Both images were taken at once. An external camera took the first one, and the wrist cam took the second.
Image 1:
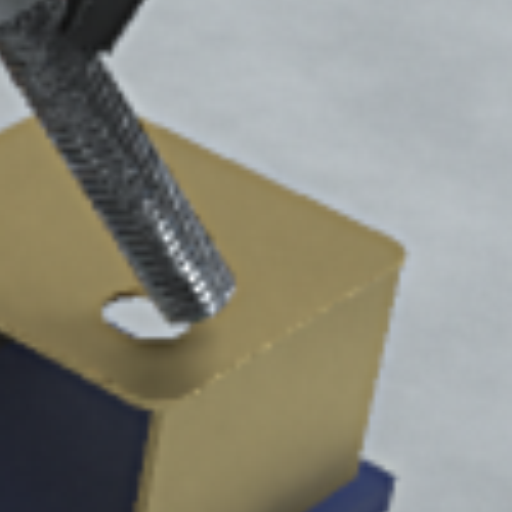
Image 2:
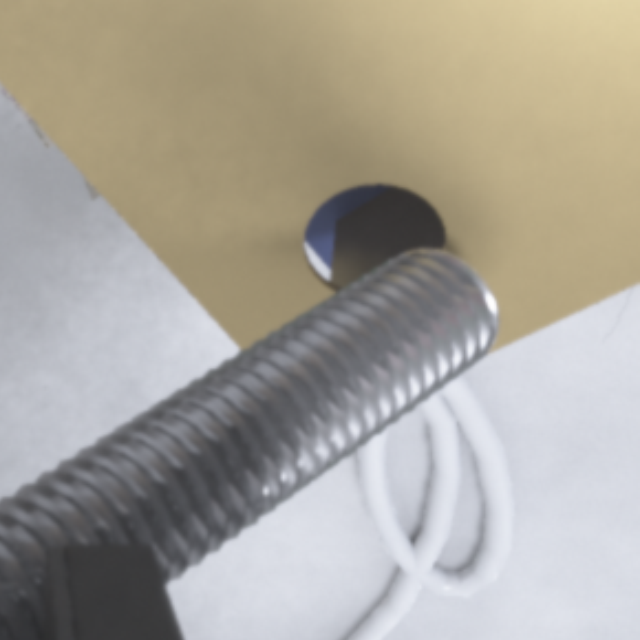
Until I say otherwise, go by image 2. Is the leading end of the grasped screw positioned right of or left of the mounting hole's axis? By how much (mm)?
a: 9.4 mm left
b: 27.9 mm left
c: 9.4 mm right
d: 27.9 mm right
c
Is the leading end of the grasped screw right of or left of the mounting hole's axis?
Right
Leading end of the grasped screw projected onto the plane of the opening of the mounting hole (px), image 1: [193, 326]
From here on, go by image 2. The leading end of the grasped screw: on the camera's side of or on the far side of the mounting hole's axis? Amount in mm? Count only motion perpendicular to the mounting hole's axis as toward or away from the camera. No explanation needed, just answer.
Far side, 6.6 mm
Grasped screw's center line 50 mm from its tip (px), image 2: [214, 456]
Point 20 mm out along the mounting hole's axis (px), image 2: [370, 312]
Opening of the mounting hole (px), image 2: [373, 244]
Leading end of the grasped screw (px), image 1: [198, 297]
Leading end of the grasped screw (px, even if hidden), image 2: [439, 306]
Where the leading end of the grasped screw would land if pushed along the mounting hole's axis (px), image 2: [438, 278]
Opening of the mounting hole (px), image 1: [146, 314]
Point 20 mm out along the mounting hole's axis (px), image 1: [158, 243]
